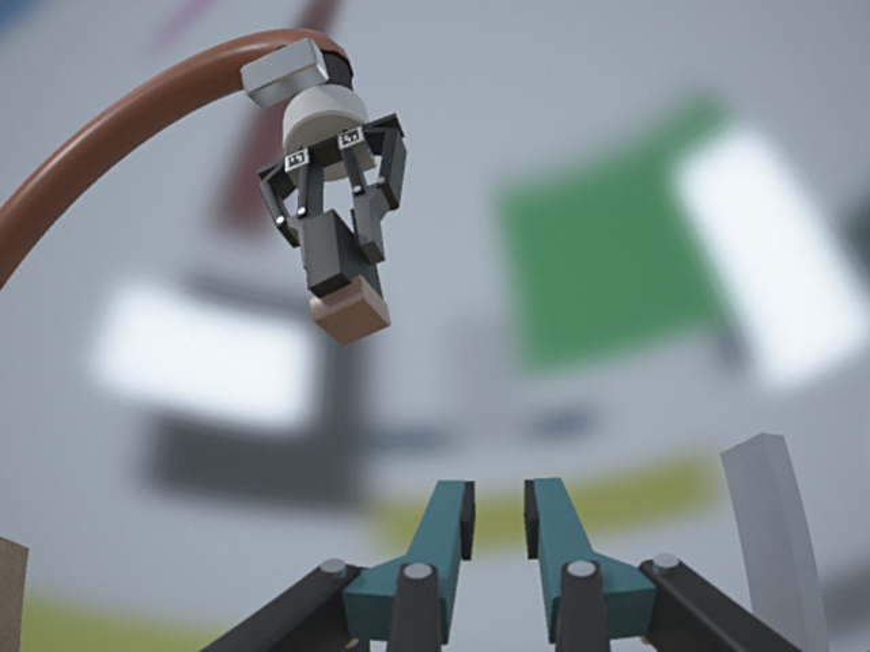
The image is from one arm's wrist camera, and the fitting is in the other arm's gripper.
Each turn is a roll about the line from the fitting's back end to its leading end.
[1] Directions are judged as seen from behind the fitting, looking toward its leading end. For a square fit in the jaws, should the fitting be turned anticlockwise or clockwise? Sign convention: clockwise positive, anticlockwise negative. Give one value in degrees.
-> -6.8
